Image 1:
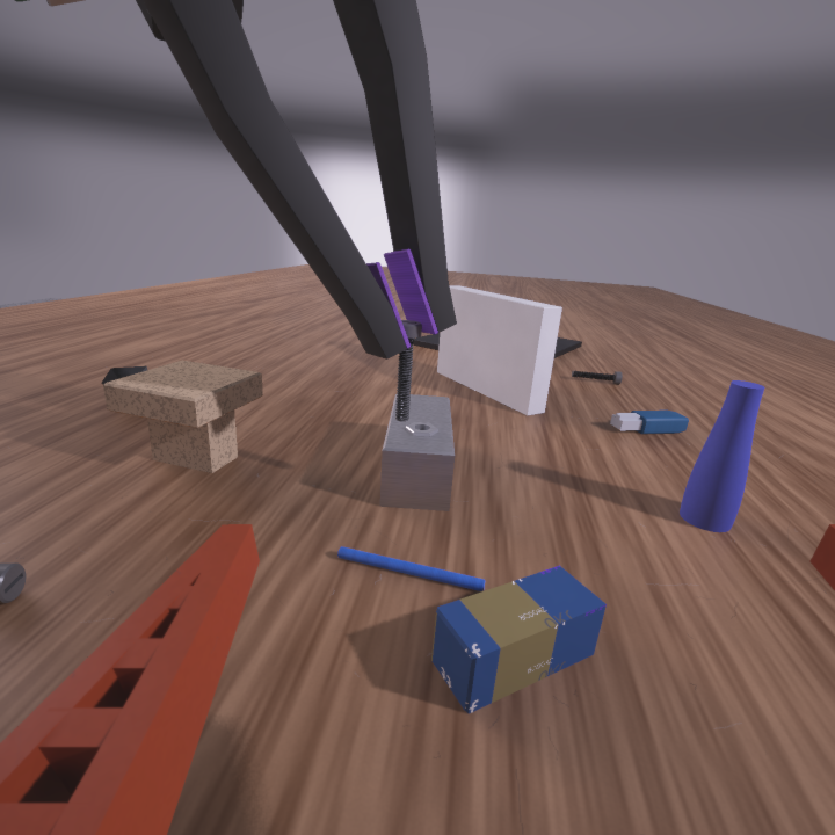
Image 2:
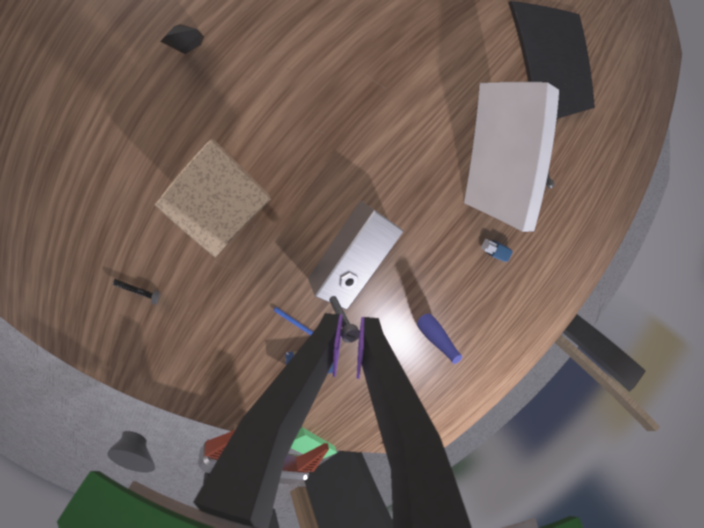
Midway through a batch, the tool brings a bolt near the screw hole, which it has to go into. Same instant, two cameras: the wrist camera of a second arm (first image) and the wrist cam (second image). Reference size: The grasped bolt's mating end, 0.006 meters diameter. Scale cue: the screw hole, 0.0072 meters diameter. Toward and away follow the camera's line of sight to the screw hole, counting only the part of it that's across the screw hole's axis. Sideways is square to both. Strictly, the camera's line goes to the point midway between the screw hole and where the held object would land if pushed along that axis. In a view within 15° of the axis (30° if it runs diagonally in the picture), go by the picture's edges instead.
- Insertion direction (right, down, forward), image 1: [-0.07, 0.93, 0.35]
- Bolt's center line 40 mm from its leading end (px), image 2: [351, 335]
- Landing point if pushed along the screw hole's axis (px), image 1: [401, 437]
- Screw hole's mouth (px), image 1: [422, 427]
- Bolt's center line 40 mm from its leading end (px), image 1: [407, 324]
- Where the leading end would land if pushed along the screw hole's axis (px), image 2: [329, 292]
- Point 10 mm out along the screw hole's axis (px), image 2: [354, 289]
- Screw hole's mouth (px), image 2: [349, 282]
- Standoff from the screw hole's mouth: 0.85 cm
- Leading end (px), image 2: [333, 298]
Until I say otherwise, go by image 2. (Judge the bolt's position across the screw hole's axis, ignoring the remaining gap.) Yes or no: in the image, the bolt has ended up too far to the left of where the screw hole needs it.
Yes
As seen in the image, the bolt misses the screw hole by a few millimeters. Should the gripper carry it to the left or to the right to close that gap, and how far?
To the right, 16.3 mm
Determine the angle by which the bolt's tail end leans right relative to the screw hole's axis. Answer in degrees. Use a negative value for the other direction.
0
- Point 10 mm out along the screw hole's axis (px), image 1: [423, 406]
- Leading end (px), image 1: [402, 419]
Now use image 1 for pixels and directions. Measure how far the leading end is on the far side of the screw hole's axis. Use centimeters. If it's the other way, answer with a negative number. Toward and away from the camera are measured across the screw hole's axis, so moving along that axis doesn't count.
-1.36
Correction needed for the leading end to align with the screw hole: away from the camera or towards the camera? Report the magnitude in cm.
Away, 1.36 cm
